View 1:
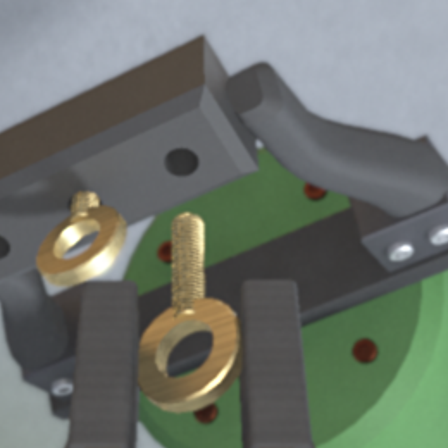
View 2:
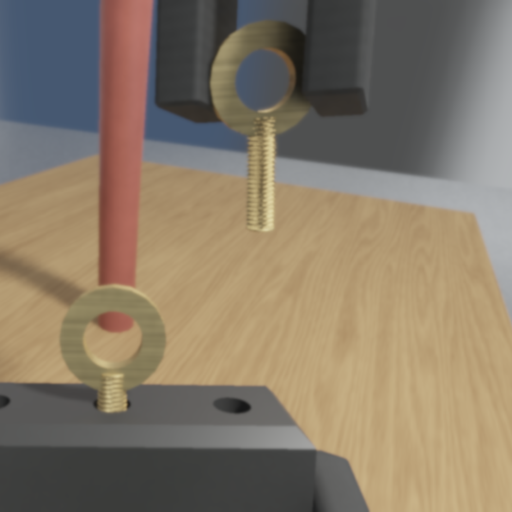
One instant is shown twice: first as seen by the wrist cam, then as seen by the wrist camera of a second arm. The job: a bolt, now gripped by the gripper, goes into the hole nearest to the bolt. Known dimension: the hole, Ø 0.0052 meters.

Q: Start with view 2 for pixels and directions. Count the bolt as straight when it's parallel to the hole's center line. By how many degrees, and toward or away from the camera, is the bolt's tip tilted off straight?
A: 12 degrees, away from the camera.

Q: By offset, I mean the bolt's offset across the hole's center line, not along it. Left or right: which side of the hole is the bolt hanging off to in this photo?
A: right

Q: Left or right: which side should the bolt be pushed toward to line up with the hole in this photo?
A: left

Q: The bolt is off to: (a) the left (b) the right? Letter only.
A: b

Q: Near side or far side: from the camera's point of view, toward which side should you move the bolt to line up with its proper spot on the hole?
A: Near side

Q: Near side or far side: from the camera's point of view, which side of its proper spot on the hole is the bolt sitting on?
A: Far side

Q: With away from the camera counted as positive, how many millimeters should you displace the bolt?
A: -7 mm

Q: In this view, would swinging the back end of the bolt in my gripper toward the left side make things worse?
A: Yes

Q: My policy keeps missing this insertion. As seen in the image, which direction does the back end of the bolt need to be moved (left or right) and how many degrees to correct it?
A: Right, 2 degrees

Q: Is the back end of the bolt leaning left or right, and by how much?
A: Left, 2°
